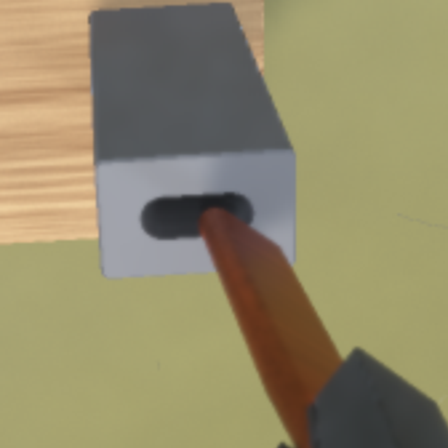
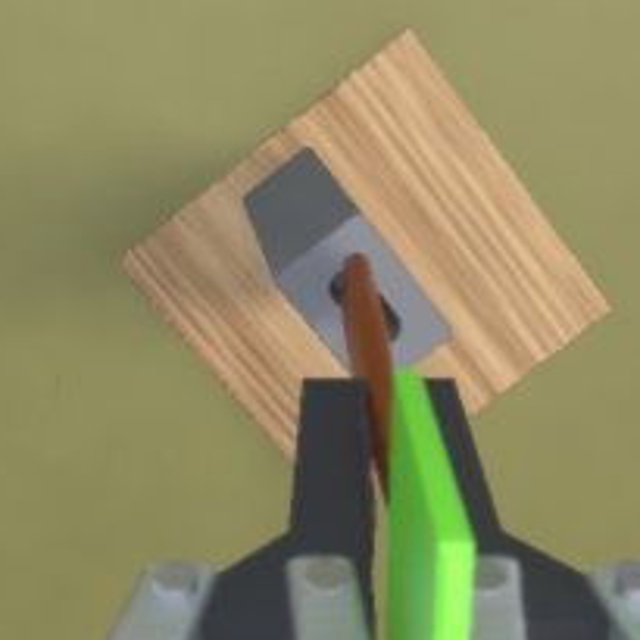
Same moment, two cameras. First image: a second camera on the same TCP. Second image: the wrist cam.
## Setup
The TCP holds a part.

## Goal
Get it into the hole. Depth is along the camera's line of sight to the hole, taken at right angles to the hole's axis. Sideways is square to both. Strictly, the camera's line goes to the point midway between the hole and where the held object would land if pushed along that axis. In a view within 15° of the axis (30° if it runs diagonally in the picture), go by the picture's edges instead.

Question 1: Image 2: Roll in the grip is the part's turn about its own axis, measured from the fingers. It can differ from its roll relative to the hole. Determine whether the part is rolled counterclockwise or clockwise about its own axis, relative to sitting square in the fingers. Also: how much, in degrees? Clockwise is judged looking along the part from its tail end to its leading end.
0°
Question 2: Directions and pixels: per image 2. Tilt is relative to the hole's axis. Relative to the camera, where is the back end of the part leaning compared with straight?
Toward the camera
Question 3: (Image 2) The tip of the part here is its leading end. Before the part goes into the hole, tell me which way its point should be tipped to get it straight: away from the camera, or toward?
Toward
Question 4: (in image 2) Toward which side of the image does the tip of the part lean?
Right
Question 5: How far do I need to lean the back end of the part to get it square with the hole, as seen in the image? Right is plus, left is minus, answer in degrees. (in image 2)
5°
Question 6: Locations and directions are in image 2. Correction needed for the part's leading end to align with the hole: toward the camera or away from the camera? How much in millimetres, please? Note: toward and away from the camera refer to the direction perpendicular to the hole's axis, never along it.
Away, 5 mm
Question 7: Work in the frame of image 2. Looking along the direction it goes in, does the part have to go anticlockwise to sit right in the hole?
Yes
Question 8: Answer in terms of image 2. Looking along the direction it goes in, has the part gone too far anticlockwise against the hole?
No
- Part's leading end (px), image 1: (235, 227)
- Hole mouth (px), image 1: (197, 216)
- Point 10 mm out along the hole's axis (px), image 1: (205, 253)
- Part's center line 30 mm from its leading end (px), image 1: (288, 338)
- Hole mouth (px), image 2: (365, 307)
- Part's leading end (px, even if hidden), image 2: (354, 285)
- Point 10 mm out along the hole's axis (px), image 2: (376, 325)
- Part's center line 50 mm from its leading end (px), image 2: (376, 388)
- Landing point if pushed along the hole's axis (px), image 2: (352, 282)
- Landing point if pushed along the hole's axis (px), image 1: (233, 219)
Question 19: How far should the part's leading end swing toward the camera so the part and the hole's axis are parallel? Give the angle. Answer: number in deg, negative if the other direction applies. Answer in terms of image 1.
4
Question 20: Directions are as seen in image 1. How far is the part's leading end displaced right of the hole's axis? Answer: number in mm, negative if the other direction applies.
5
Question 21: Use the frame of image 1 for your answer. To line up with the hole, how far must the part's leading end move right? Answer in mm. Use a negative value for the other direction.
-5
